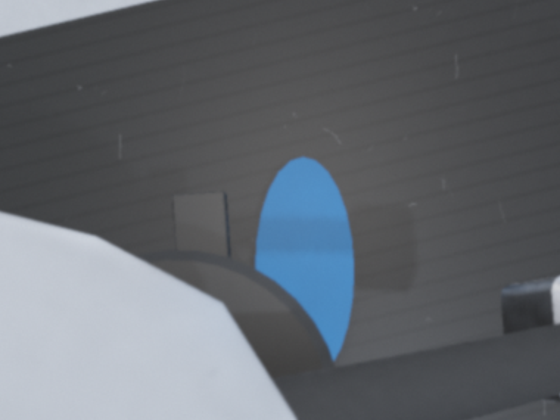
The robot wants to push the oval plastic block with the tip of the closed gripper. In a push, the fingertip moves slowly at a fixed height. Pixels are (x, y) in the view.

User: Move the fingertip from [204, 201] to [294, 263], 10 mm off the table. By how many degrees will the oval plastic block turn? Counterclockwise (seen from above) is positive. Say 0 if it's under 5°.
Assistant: 0
